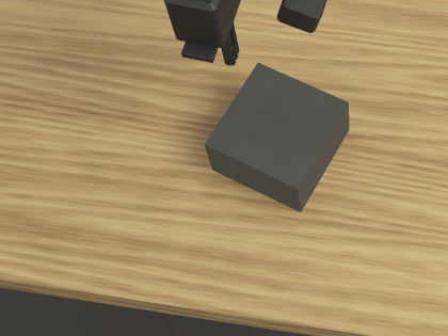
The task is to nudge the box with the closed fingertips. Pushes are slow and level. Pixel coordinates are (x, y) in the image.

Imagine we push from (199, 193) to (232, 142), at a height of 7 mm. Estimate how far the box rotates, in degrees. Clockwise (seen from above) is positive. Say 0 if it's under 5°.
23
